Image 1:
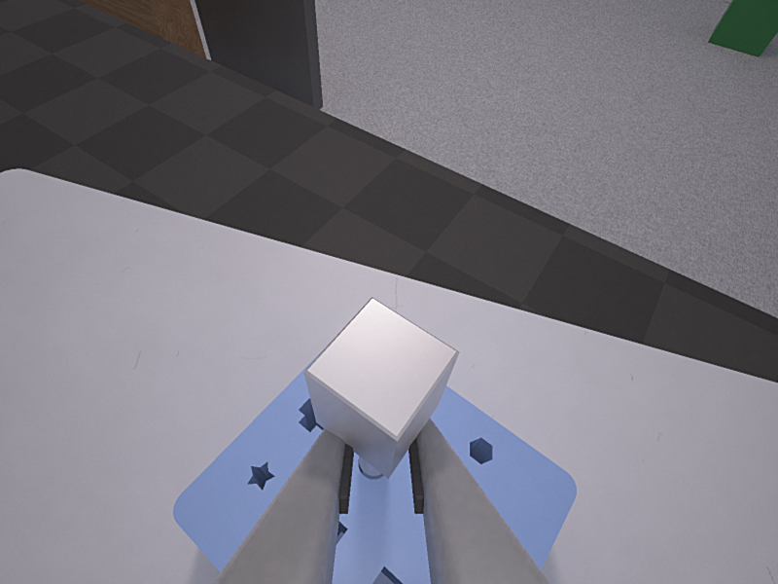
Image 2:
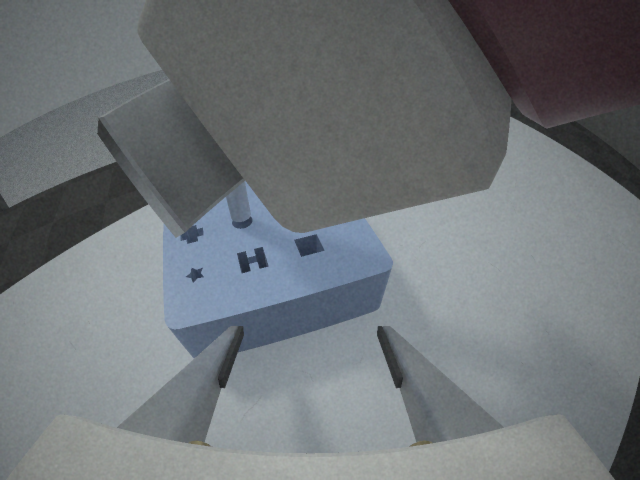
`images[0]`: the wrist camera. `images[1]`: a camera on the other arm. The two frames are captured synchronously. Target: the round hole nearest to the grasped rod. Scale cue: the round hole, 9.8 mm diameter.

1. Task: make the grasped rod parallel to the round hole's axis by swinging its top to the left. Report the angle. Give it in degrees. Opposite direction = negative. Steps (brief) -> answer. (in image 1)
Tip at [374, 460]
50 mm back along its center line: [379, 399]
If it were straight, that would be at [379, 399]
The difference has a component of 0.0 px to the left
At about 4.69 px/mm, that's 0.0 / 4.69 = 0.0 mm
Its top leans asin(0.0 / 50) = 0° that way
Answer: 0
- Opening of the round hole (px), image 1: [373, 462]
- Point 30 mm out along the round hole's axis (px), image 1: [376, 433]
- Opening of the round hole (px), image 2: [242, 221]
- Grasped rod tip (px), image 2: [241, 215]
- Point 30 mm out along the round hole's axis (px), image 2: [230, 167]
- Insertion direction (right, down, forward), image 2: [0.01, 0.68, 0.73]
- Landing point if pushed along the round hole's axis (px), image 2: [242, 221]
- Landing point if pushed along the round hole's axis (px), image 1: [373, 462]
